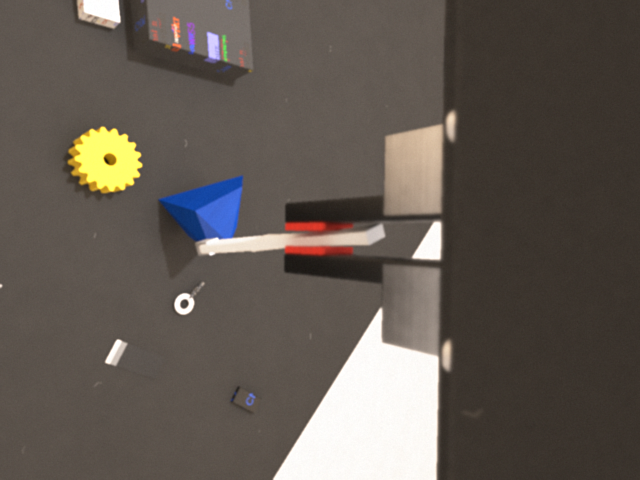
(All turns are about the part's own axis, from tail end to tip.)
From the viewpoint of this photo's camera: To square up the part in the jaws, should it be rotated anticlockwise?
no

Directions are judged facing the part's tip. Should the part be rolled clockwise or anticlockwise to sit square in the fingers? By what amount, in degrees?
17 degrees anticlockwise

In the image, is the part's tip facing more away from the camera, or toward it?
away
